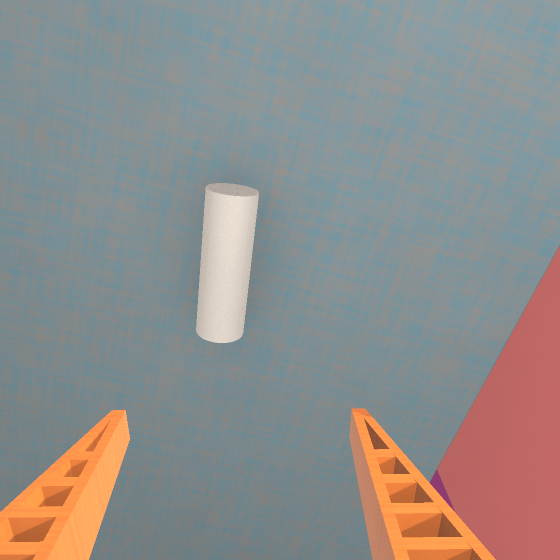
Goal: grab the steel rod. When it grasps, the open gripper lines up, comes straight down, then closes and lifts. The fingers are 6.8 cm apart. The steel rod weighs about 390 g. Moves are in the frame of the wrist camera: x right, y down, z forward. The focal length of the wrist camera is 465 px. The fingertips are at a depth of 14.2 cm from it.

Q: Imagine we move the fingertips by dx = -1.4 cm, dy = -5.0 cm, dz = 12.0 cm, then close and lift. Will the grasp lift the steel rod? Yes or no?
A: Yes

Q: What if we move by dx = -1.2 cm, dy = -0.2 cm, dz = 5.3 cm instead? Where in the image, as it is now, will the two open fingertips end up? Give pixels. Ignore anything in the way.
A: (141, 379) and (303, 378)

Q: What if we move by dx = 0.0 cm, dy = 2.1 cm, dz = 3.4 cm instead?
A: (157, 453) and (337, 451)

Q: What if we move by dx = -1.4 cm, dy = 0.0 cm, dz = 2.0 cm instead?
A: (106, 407) and (302, 405)

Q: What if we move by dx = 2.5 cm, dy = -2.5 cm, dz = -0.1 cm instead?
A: (208, 342) and (432, 341)
